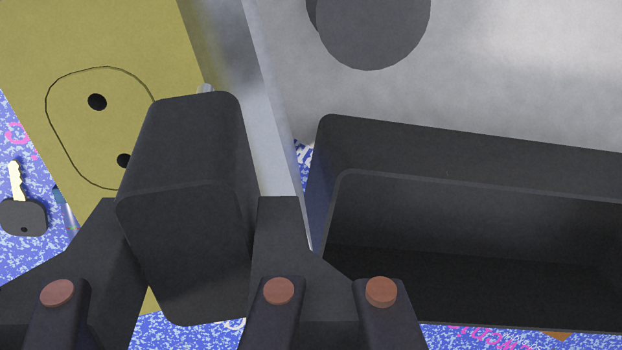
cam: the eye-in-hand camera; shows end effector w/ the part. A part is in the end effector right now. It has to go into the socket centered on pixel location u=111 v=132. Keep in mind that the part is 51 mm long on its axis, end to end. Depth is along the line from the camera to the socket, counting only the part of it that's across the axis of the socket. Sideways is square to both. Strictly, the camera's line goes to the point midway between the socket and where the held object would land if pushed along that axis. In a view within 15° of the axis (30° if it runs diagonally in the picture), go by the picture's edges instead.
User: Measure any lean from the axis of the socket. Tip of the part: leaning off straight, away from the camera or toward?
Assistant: Toward

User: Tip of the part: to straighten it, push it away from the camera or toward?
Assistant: Away

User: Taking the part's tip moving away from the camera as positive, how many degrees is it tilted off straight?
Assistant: -6°

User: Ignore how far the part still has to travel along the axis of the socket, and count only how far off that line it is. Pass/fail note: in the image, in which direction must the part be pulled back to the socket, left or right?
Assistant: Left

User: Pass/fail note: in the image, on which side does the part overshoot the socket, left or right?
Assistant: Right

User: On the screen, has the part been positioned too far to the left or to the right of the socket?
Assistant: It has been positioned too far to the right.

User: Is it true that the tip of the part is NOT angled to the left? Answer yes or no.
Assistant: no

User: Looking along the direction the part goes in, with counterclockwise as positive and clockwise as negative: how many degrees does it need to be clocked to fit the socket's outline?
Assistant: 5°

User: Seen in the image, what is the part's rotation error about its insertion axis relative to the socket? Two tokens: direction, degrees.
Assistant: clockwise 5

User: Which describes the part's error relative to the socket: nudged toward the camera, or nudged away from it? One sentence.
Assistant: It's nudged toward the camera.

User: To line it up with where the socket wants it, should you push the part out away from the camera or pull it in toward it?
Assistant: Push out

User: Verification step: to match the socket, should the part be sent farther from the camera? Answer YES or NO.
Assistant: YES

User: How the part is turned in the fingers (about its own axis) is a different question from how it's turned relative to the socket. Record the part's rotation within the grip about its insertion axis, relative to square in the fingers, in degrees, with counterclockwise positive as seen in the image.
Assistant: +6°

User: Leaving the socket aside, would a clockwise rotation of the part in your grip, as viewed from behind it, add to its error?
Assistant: No

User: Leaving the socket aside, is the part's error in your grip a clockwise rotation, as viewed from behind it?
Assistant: No
